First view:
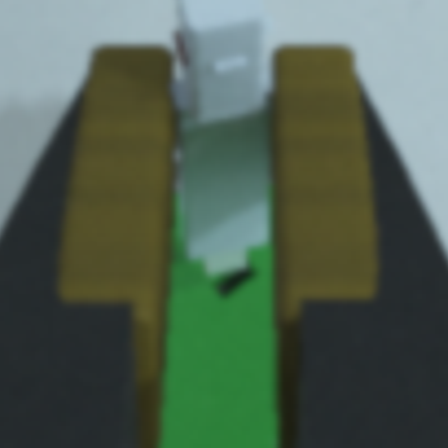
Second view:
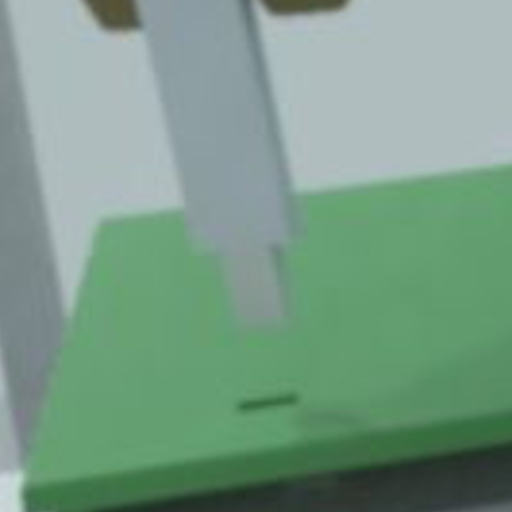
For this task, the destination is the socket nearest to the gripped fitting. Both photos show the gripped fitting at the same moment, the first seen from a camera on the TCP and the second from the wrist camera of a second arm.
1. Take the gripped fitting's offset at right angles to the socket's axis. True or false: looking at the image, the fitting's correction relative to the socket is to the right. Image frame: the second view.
False

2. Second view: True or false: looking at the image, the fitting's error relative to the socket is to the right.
True

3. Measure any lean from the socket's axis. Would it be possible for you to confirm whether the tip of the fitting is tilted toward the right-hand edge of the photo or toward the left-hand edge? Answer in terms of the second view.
It is tilted toward the right-hand edge.

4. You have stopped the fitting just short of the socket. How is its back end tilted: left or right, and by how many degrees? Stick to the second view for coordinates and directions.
Left, 3°
